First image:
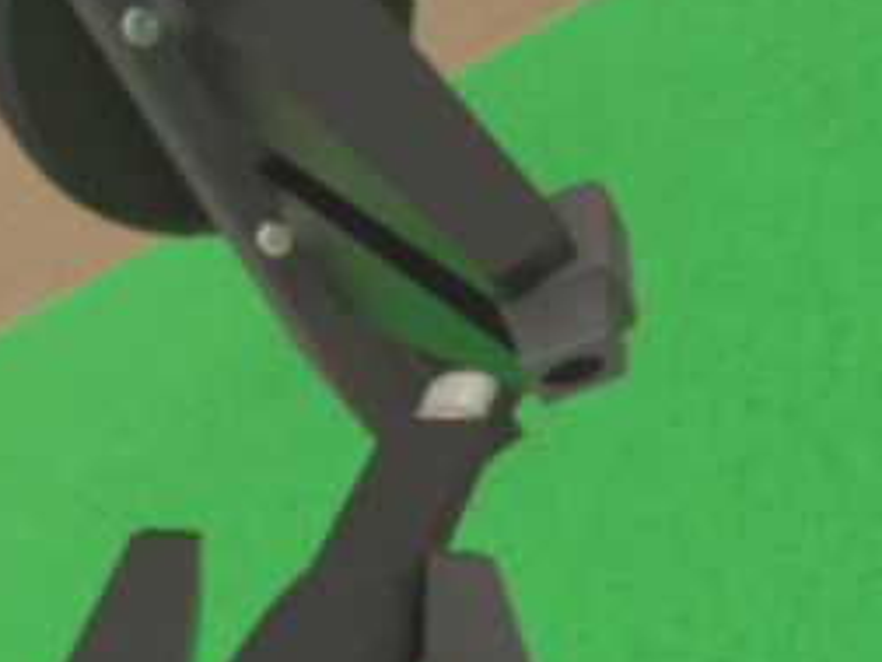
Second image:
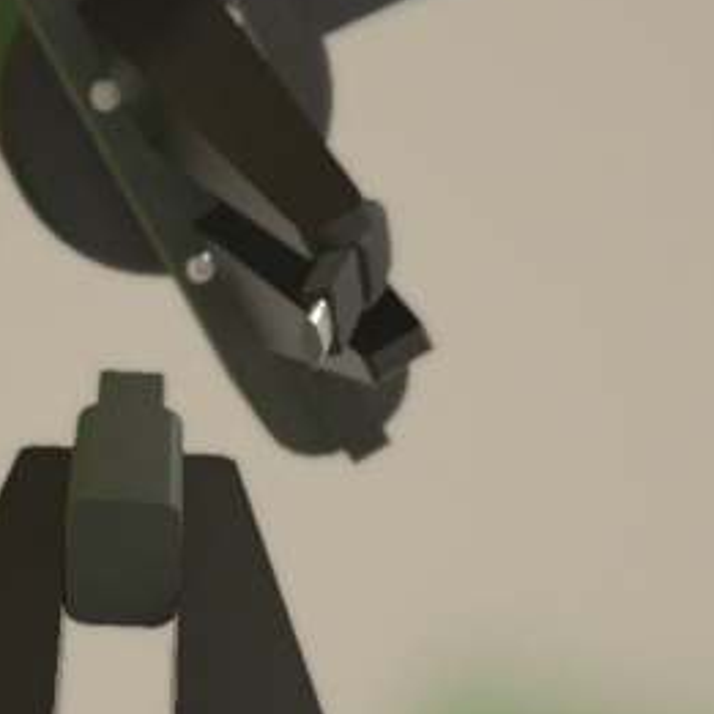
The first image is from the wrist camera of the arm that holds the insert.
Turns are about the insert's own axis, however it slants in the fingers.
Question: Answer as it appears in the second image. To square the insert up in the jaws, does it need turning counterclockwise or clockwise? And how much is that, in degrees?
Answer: counterclockwise, 14 degrees
